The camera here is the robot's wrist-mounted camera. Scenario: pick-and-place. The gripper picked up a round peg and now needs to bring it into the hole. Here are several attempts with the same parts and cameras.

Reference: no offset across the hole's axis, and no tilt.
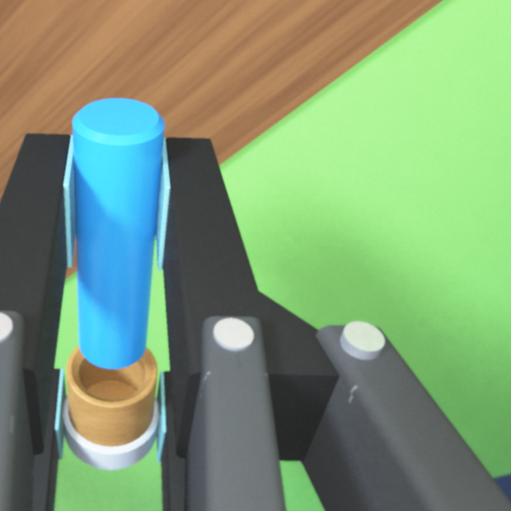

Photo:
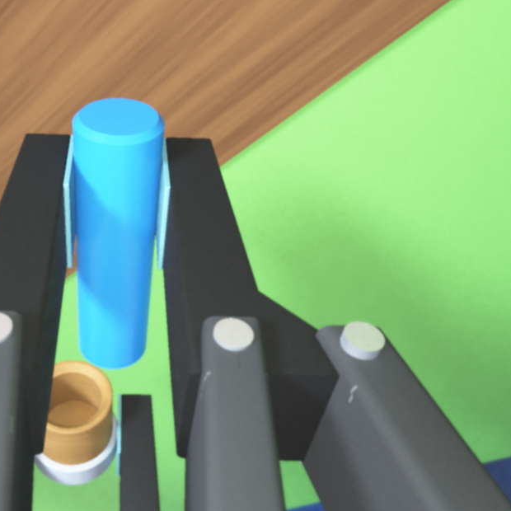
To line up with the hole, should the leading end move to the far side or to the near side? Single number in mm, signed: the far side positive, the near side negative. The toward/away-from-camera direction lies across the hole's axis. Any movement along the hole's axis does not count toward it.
3

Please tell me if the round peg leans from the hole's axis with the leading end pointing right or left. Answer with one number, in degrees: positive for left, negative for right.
0.8

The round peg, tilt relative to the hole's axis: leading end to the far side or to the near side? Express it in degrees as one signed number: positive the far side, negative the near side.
-2.6

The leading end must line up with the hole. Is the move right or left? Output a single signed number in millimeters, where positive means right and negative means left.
-11

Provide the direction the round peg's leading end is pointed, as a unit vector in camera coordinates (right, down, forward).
[-0.03, 0.77, 0.64]

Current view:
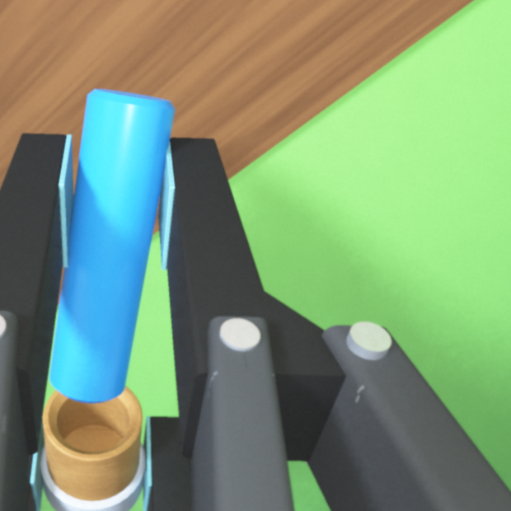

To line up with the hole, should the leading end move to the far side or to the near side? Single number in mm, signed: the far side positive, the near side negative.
2

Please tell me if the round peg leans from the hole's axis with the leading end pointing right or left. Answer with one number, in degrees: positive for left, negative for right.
8.5

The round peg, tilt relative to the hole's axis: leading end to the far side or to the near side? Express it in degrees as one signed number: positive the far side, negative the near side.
-20.3

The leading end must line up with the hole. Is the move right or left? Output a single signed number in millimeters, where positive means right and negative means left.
1

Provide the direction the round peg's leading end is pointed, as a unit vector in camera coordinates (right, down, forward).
[-0.15, 0.94, 0.29]

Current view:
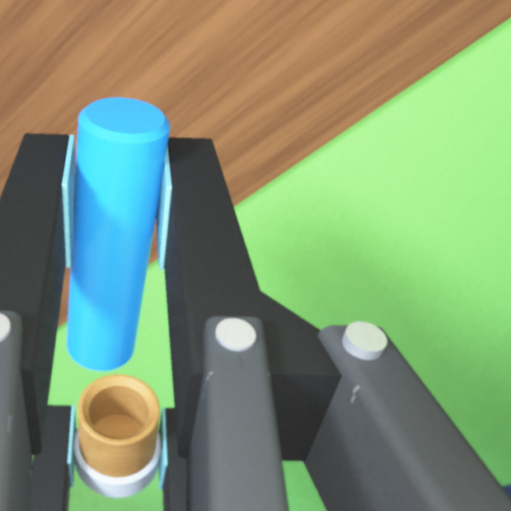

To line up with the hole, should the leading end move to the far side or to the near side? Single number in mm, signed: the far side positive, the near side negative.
4

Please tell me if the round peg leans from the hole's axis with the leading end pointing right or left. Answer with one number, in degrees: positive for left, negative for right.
3.8

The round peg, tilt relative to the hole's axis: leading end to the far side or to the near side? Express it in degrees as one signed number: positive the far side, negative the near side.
-1.2

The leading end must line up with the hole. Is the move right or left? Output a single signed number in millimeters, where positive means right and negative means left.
5

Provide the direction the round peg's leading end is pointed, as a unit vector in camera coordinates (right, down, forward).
[-0.09, 0.78, 0.62]

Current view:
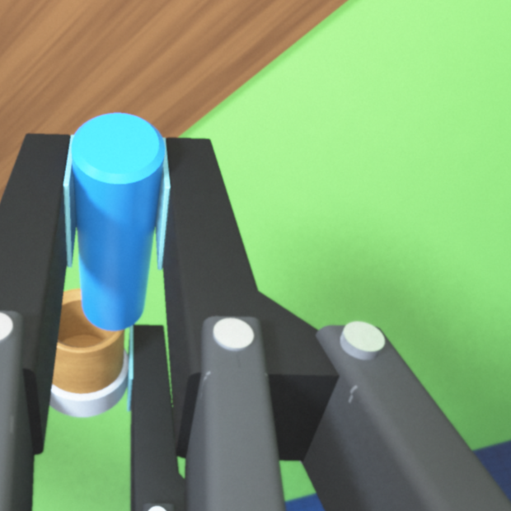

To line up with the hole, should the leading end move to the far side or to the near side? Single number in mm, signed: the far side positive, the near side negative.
0

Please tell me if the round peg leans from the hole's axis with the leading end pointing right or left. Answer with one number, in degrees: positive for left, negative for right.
-0.5

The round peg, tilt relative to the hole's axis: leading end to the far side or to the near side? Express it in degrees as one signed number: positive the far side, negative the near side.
17.5

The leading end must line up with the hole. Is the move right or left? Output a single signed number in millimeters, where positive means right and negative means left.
-8

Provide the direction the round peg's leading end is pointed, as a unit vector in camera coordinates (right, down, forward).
[-0.03, 0.54, 0.84]

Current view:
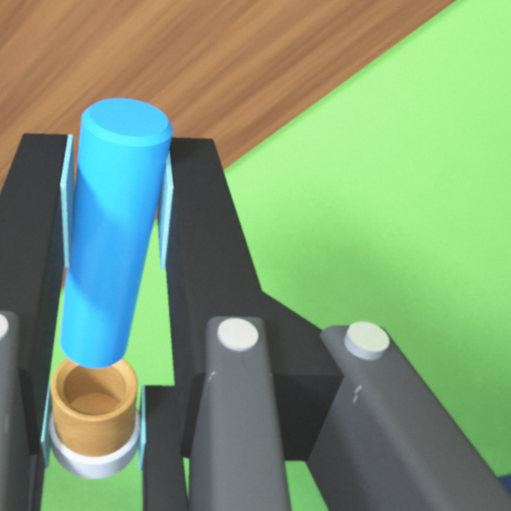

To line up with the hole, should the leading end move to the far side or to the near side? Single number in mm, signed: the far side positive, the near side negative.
3

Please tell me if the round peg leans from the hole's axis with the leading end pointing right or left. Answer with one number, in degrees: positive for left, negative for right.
6.0

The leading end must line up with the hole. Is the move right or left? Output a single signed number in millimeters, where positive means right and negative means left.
0

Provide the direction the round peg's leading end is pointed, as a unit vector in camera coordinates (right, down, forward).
[-0.13, 0.77, 0.63]
